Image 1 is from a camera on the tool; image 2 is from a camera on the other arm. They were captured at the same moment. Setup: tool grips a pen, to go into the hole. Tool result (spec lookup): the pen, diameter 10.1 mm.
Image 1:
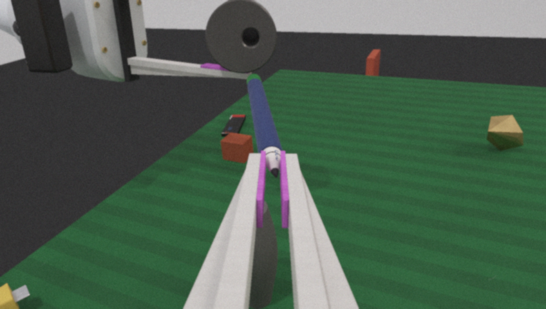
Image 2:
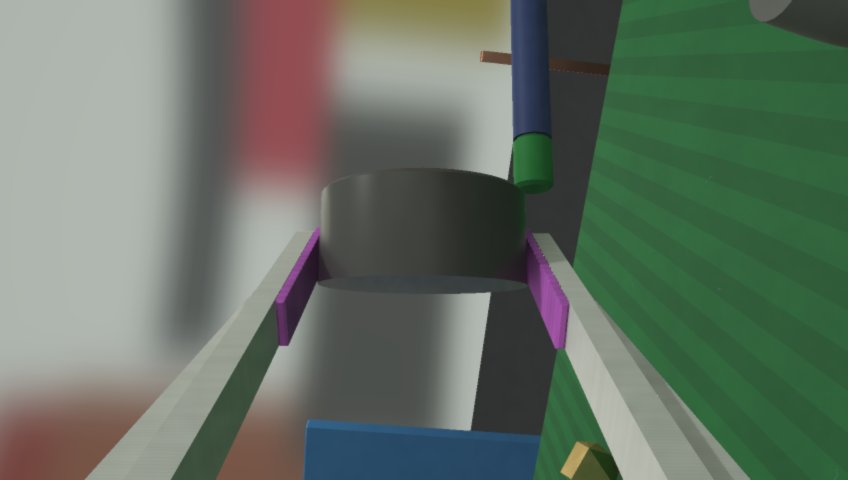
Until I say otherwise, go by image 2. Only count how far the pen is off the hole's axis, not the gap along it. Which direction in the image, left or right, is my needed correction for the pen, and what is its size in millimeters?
Left, 27.9 mm
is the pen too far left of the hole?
no
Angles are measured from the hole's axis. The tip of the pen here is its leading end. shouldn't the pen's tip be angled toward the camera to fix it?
no
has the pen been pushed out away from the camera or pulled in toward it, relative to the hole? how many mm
pushed out away from the camera, 4.5 mm
